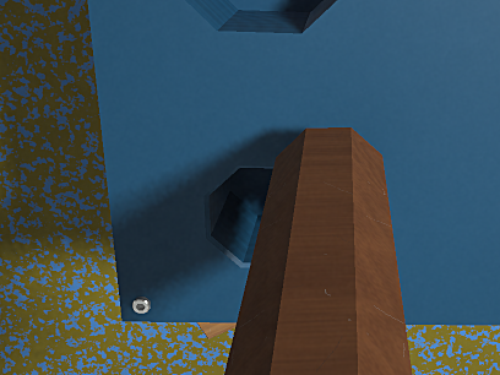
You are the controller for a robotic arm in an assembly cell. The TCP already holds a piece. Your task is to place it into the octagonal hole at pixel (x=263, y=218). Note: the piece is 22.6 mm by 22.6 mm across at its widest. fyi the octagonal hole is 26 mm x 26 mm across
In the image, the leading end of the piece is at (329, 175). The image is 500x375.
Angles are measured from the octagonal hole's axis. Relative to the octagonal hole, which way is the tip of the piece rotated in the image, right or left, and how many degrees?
Left, 2 degrees
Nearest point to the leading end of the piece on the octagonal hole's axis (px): (255, 245)

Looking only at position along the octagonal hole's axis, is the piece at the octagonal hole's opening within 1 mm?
No
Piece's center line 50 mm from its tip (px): (321, 350)
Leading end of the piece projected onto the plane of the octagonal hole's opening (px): (332, 153)

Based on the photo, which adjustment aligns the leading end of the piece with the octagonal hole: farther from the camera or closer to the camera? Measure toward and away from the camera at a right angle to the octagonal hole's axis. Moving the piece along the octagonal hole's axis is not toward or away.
Farther

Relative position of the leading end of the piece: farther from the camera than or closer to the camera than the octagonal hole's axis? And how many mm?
Closer, 20.3 mm
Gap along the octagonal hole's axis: 11.5 mm
